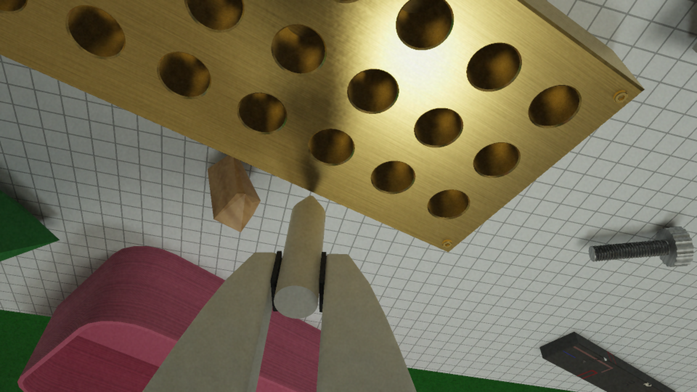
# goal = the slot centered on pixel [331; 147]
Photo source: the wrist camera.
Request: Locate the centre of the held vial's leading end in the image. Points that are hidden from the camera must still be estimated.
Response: [310, 198]
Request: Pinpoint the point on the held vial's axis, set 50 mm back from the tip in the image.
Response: [298, 286]
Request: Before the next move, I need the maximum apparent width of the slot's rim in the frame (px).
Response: 44 px
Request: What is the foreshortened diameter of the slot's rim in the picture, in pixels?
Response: 35 px
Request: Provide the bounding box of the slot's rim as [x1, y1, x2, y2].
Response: [309, 130, 353, 164]
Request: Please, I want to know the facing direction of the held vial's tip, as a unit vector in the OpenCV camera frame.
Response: [0.01, -0.51, 0.86]
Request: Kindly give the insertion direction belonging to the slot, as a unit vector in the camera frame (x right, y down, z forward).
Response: [0.01, -0.69, 0.72]
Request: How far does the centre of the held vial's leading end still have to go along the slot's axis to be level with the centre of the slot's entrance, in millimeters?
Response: 2.5 mm
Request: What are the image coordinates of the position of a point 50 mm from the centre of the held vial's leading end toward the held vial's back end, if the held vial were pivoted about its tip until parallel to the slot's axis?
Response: [299, 311]
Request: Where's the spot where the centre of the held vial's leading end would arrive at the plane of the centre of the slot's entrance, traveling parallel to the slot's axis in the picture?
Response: [311, 194]
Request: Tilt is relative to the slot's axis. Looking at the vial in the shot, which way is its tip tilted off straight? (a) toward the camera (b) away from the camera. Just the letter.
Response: b
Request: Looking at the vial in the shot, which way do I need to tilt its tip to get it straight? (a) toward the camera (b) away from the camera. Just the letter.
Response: a
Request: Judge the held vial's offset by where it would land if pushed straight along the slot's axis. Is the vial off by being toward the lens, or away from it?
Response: Away from the lens, 23.7 mm.
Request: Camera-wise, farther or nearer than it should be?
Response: Farther
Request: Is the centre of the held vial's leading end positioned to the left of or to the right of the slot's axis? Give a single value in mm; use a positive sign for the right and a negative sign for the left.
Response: -5.9
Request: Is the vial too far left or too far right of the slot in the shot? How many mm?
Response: Left, 5.9 mm
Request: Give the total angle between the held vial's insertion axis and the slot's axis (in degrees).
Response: 13.3 degrees
